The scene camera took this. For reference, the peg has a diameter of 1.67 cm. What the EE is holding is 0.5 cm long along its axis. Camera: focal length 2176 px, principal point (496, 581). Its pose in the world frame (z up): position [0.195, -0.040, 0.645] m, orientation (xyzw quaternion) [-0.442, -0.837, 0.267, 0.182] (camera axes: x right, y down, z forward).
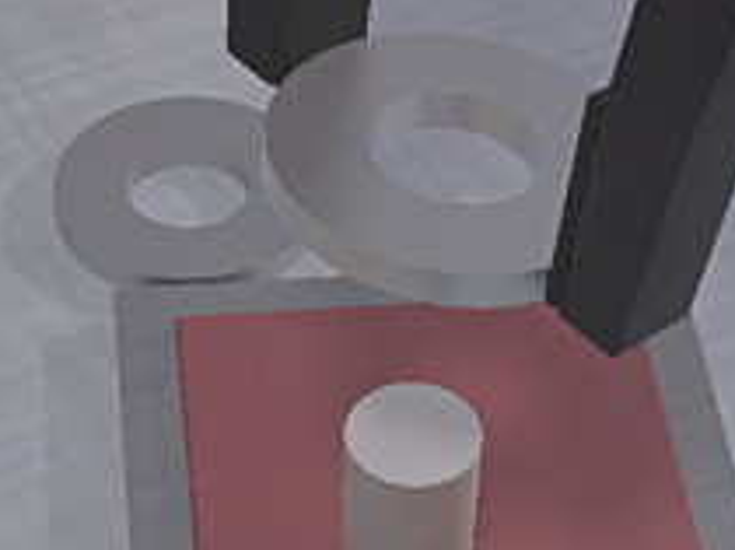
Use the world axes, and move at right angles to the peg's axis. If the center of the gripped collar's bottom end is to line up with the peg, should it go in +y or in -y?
-y
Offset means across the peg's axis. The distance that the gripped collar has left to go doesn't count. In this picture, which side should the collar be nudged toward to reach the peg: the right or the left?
It should be nudged toward the left.
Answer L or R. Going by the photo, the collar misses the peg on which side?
R
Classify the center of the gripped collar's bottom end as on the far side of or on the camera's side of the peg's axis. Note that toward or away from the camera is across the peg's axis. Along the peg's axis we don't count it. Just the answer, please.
Far side
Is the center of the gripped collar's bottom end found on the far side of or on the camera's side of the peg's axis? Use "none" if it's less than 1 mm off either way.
Far side
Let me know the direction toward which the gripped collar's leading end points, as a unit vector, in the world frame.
[0.10, -0.03, -0.99]
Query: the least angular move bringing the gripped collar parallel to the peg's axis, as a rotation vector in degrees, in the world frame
[1, 6, 0]
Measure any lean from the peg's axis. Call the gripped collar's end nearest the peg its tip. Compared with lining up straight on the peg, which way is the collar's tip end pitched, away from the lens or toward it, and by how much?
Toward the lens, 4°
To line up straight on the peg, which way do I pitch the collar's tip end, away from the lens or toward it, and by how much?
Away from the lens, 4°
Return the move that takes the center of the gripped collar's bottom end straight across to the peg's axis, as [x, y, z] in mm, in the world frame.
[2.6, -1.2, 0.0]
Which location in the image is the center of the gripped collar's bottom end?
(451, 181)
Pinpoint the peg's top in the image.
(413, 433)
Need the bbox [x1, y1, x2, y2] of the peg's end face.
[345, 382, 482, 486]
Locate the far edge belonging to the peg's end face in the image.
(417, 382)
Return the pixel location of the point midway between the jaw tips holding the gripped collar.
(448, 176)
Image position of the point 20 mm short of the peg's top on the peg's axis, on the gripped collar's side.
(420, 317)
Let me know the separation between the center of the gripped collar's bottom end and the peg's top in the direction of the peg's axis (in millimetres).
39.3 mm
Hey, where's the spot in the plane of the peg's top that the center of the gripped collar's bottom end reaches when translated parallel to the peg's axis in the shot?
(434, 424)
